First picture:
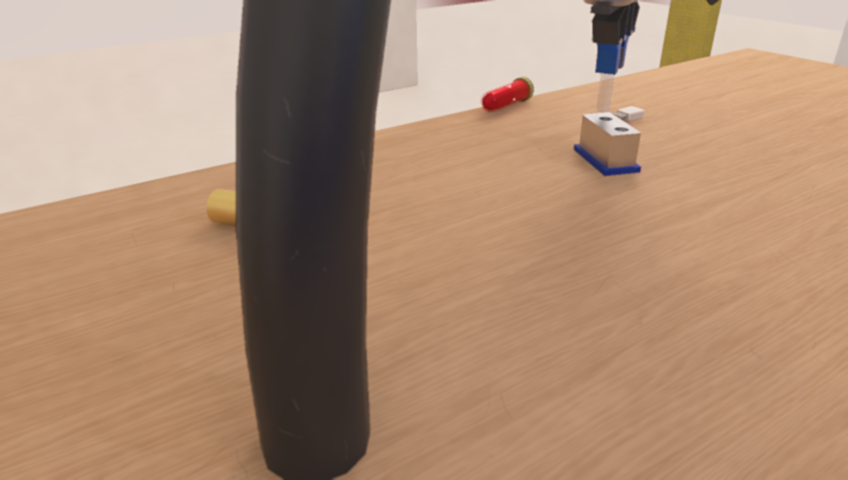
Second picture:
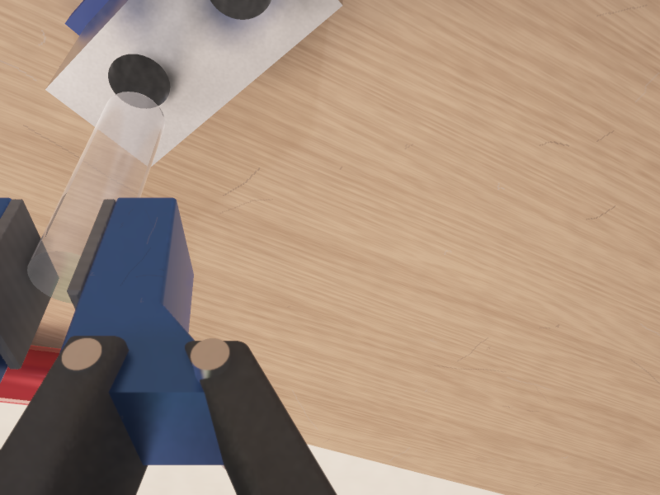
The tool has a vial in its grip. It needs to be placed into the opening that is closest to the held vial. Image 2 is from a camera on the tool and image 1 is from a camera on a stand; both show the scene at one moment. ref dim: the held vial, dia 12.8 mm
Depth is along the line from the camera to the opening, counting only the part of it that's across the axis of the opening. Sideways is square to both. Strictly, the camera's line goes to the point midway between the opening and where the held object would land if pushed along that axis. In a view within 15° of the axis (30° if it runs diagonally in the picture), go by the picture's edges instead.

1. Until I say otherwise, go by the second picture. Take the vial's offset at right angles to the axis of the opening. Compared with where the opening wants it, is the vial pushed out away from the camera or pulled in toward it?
Pushed out
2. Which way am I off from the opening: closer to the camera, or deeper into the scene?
Deeper into the scene.
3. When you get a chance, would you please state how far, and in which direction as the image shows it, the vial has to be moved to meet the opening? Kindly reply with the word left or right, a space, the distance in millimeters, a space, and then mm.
left 2.0 mm
